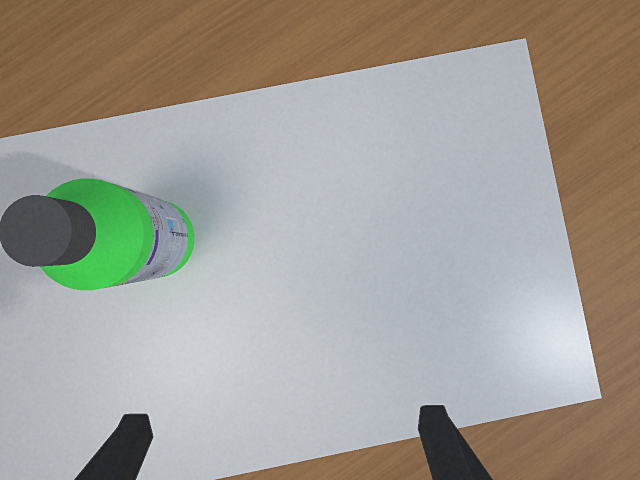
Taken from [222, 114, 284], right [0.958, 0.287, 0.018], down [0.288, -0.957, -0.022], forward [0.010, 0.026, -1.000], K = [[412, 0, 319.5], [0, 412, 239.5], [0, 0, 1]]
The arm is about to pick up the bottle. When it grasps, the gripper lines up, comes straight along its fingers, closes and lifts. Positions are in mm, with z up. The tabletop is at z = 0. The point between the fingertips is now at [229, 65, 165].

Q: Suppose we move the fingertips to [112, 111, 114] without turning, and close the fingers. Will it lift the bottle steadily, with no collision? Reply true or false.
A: false

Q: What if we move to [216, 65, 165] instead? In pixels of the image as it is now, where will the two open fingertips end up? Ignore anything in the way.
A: [106, 411] and [374, 404]

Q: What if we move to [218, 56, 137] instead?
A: [145, 408] and [362, 401]

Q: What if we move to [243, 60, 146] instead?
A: [209, 426] and [438, 420]

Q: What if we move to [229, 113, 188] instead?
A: [174, 266] and [501, 258]

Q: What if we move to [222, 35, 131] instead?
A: [145, 460] and [353, 454]

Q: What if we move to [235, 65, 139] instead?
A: [199, 397] and [416, 391]

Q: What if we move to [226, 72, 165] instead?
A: [148, 399] and [415, 391]
